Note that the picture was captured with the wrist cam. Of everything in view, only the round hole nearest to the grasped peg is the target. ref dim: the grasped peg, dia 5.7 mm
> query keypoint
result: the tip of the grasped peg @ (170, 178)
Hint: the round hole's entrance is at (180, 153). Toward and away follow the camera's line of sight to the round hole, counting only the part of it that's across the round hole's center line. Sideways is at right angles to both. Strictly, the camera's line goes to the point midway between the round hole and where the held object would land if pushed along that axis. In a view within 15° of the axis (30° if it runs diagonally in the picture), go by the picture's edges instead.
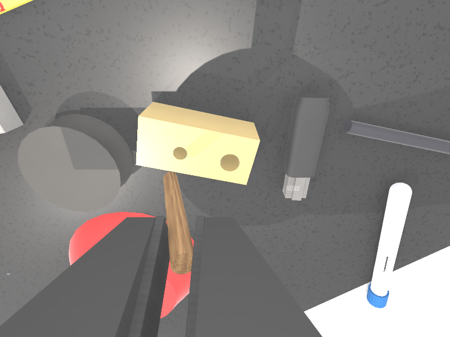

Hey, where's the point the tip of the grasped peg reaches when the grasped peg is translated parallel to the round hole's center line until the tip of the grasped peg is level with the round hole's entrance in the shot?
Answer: (174, 165)
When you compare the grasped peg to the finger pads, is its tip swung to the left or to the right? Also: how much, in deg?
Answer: left, 15°
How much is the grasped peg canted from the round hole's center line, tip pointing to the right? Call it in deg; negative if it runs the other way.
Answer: -10
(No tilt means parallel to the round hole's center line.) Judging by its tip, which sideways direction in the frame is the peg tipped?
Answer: Left
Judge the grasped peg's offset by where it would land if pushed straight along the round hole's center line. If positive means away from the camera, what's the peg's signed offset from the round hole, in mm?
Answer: +6.8 mm
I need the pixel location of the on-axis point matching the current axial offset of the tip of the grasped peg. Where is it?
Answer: (175, 165)
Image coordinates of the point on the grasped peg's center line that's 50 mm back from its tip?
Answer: (183, 260)
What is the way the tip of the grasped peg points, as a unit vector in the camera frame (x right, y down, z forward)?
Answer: [-0.25, -0.32, 0.91]
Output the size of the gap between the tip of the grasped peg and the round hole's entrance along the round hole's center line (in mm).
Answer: 10.9 mm
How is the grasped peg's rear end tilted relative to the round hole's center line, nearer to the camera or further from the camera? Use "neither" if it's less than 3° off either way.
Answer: nearer
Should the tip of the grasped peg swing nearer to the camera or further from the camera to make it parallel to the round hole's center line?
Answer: nearer
